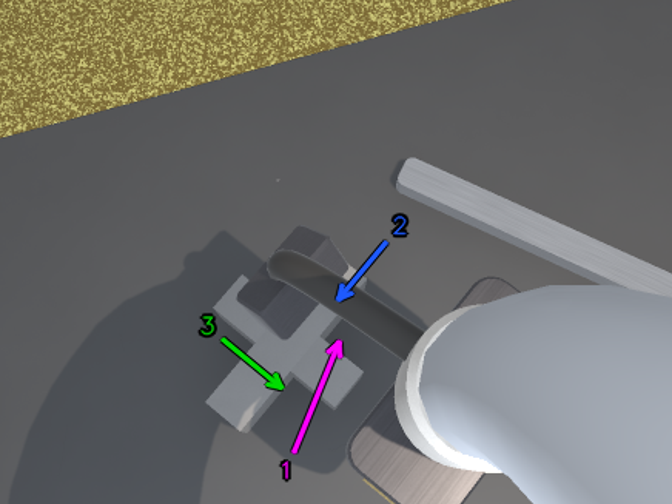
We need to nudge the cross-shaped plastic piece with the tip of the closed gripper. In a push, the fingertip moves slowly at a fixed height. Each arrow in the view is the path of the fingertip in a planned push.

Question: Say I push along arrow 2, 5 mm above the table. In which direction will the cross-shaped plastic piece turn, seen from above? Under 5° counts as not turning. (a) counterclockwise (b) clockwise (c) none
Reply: c
